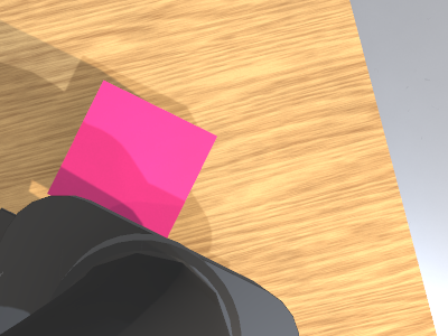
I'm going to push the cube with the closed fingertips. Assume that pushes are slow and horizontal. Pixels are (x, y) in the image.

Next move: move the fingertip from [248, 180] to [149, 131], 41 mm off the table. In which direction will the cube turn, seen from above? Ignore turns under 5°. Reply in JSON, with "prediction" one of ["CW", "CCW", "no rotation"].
{"prediction": "CCW"}
